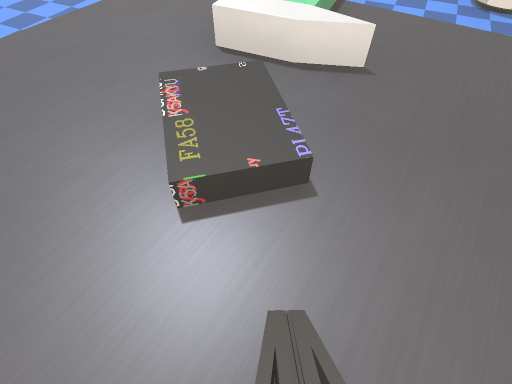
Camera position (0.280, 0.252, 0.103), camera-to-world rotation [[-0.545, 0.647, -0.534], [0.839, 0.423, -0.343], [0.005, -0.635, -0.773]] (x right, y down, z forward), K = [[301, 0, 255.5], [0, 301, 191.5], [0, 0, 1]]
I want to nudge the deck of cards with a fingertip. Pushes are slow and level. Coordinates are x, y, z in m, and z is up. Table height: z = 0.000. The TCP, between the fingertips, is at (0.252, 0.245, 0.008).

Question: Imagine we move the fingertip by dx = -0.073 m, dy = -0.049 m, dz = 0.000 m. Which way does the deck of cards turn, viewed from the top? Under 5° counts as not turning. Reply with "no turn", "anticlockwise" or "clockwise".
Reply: anticlockwise

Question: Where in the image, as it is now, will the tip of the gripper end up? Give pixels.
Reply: (271, 133)

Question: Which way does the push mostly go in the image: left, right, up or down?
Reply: up

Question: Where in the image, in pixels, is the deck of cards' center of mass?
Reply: (226, 122)

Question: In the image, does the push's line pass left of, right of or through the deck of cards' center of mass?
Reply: Right of it

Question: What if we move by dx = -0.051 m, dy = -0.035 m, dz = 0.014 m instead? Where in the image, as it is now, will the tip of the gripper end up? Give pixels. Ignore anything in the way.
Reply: (275, 147)

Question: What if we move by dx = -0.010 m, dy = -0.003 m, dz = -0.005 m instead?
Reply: (289, 296)
